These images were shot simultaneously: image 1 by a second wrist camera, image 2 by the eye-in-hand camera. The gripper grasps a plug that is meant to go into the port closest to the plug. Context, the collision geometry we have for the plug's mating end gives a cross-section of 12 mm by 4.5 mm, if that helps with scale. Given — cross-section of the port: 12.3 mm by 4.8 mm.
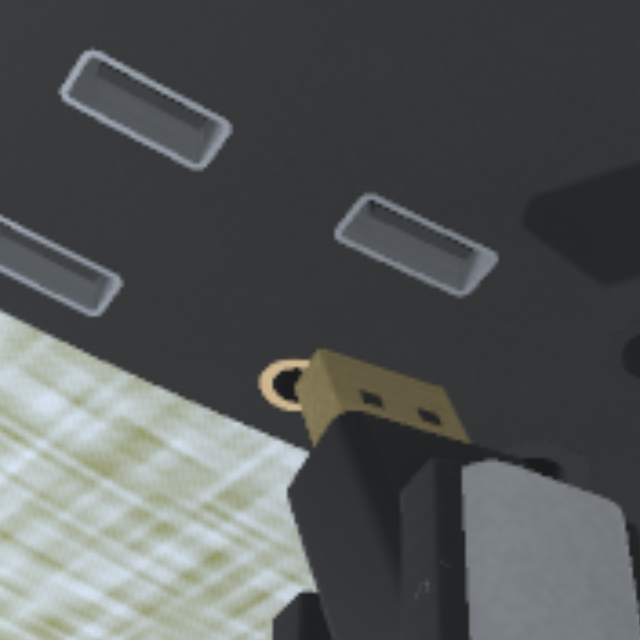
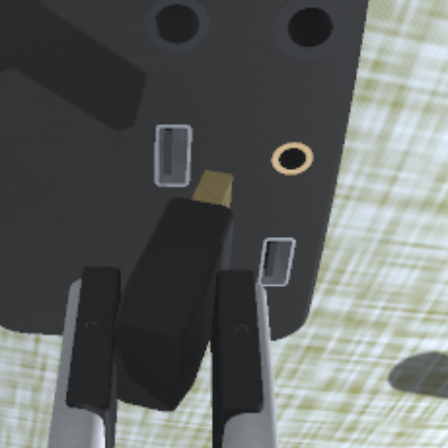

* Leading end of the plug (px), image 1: (369, 387)
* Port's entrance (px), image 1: (416, 246)
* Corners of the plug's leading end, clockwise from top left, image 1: (318, 345), (445, 387), (418, 427), (292, 387)
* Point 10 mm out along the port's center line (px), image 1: (417, 325)
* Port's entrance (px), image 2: (172, 156)
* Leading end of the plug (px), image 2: (216, 203)
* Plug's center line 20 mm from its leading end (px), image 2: (184, 280)
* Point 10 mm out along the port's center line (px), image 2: (172, 195)
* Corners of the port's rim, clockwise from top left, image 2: (159, 127), (188, 127), (185, 184), (158, 183)
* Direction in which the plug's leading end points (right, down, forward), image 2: [0.30, -0.39, 0.87]
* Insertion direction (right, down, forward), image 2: [0.05, -0.53, 0.85]
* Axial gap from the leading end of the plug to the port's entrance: 11.3 mm
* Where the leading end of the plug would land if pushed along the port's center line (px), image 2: (214, 158)
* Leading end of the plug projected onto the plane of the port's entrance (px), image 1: (371, 296)
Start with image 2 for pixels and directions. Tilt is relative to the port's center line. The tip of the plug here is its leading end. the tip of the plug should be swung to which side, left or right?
left
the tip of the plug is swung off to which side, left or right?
right
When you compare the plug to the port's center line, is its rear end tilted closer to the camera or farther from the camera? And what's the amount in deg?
9° closer
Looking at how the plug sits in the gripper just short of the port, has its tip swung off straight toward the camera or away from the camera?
Its tip has swung 9° away from the camera.
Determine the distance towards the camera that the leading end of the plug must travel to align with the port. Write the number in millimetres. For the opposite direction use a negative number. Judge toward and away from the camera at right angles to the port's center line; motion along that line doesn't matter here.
0.5
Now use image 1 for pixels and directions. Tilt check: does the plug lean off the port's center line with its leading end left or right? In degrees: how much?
14° left
